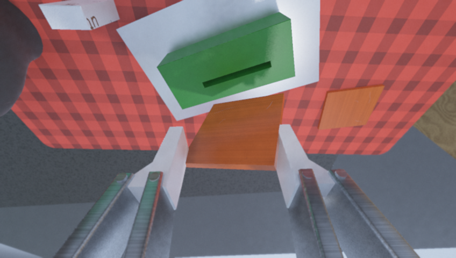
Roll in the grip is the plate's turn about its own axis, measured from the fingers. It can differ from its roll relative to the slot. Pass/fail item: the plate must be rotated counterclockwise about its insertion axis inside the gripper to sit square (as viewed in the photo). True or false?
False
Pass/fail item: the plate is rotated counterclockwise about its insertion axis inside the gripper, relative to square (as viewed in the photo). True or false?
True
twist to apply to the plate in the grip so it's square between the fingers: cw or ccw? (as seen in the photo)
cw
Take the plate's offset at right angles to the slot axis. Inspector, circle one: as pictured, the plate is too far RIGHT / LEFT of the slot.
Right
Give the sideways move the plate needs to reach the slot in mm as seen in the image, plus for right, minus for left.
-5.9 mm
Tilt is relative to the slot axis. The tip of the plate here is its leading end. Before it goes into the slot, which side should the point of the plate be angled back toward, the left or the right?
It should be angled back toward the left.
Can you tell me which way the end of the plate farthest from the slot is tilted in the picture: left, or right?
Left
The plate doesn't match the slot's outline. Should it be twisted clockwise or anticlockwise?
clockwise
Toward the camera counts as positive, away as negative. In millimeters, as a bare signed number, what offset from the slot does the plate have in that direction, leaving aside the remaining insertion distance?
-13.7
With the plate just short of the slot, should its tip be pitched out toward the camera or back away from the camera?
Back away from the camera
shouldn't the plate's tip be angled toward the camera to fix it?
no
